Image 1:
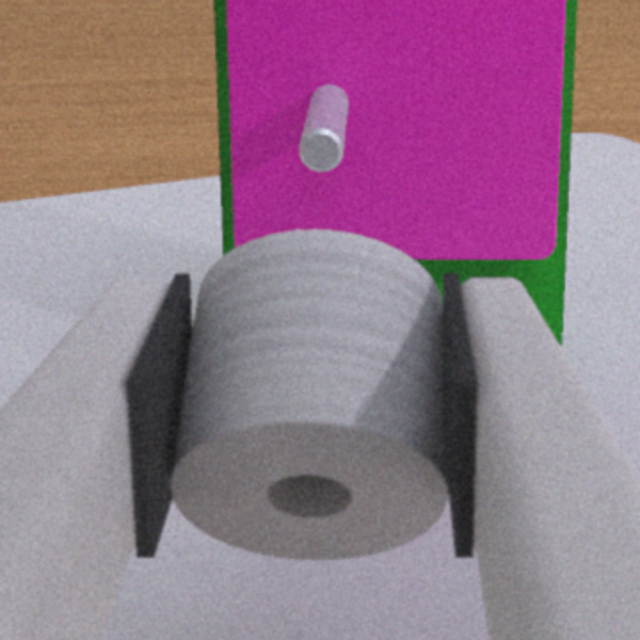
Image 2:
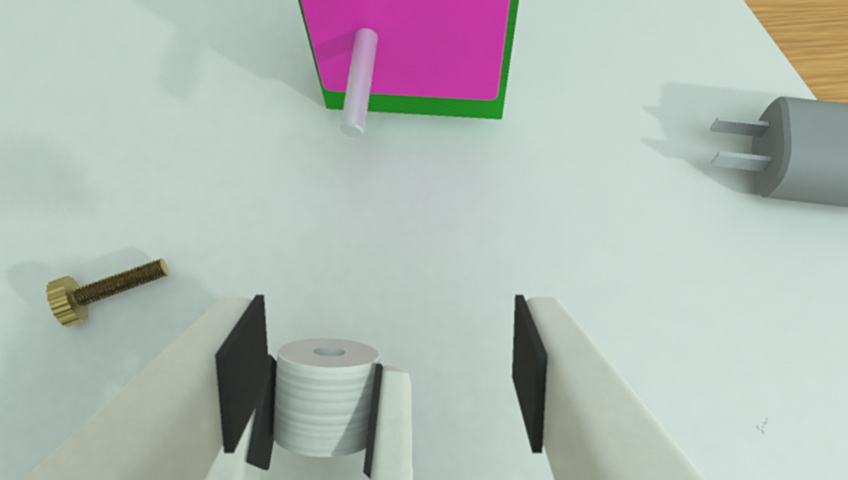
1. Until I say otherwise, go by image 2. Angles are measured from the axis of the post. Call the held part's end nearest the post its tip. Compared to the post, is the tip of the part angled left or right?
Left.
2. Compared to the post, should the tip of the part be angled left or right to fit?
Right.
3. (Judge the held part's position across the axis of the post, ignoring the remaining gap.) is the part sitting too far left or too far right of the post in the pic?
too far right
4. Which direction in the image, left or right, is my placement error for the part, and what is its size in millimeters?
Right, 3 mm
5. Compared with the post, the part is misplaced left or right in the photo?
Right
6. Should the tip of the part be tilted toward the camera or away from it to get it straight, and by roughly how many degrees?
Away from the camera, 30.4°
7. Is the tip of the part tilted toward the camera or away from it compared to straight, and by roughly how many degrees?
Toward the camera, 30.4°
